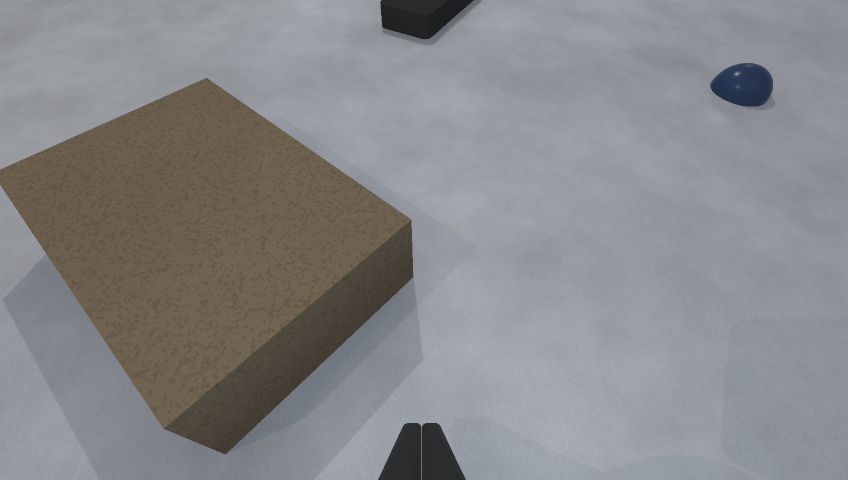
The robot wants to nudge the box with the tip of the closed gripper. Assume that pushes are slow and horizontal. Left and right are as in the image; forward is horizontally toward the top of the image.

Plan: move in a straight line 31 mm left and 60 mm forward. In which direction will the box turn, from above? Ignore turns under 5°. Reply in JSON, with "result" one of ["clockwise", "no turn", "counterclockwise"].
{"result": "counterclockwise"}

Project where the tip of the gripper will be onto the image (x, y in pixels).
[340, 257]

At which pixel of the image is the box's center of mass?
[214, 227]

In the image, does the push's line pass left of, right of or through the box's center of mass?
Right of it
